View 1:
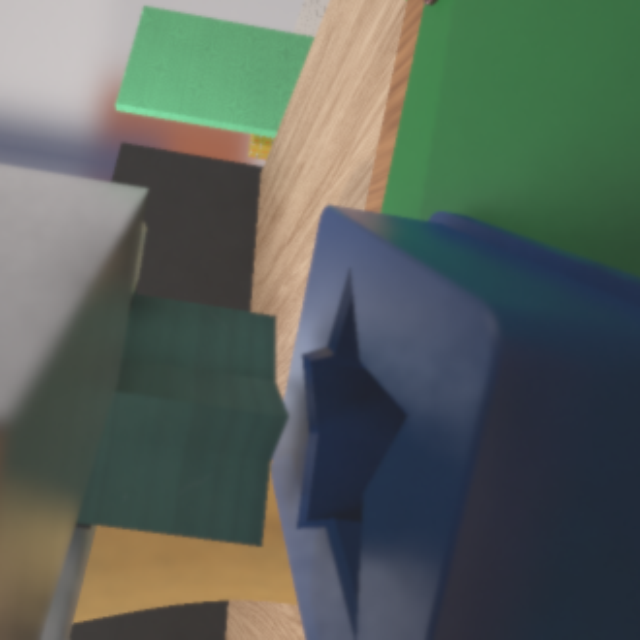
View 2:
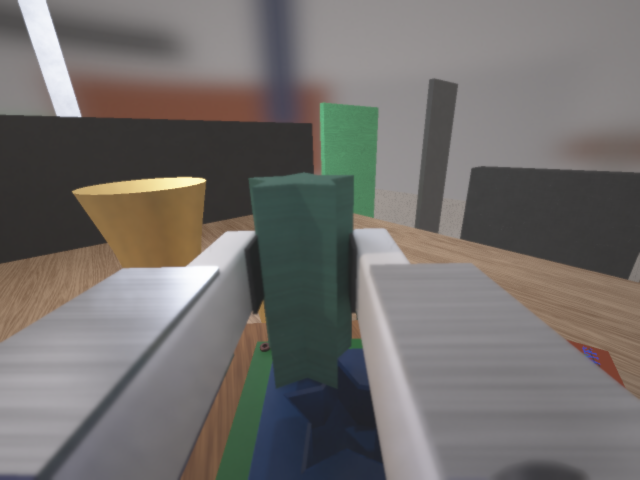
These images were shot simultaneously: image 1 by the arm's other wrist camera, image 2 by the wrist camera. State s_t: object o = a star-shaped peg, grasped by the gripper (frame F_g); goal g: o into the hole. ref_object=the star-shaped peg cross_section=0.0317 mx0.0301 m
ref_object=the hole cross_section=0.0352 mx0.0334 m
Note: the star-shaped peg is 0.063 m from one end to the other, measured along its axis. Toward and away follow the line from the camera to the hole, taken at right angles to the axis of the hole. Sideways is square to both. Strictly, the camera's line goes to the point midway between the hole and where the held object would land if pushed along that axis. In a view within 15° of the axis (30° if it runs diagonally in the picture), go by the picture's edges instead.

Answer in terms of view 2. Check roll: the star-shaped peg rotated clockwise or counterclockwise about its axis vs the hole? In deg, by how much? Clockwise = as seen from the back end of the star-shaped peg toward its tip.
clockwise, 2°
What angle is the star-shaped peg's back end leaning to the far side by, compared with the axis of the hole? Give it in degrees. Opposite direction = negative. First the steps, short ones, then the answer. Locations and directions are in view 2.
Tip at (309, 356)
50 mm back along its center line: (301, 224)
If it were straight, that would be at (302, 224)
The difference has a component of 0.0 px to the near side
At about 0.98 px/mm, that's 0.0 / 0.98 = 0.0 mm
Its back end leans asin(0.0 / 50) = 0° that way
Answer: 0
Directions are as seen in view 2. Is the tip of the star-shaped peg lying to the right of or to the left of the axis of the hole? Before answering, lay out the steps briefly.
Tip at (309, 356), hole at (342, 410)
Gap along the axis ≈ 5.0 mm
Pushed straight in, it lands at (309, 367)
Its miss has a component of 31.5 px left
Scale that way ≈ 2.95 px/mm
Offset = 31.5 / 2.95 = 10.7 mm
Answer: left
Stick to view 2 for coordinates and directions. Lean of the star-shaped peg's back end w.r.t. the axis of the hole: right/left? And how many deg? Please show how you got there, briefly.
Tip at (309, 356)
50 mm back along its center line: (301, 224)
If it were straight, that would be at (302, 224)
The difference has a component of 0.2 px left
At about 3.35 px/mm, that's 0.2 / 3.35 = 0.1 mm
Its back end leans asin(0.1 / 50) = 0° that way
Answer: 0°
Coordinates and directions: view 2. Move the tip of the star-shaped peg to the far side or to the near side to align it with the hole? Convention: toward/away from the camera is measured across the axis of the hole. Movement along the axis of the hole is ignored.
near side
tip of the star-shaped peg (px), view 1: (263, 421)
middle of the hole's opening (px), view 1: (334, 428)
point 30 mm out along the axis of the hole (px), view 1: (97, 393)
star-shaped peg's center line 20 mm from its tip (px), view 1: (139, 403)
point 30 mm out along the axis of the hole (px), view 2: (342, 330)
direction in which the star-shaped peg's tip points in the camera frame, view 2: [0.03, 0.94, 0.34]
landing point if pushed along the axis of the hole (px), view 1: (293, 425)
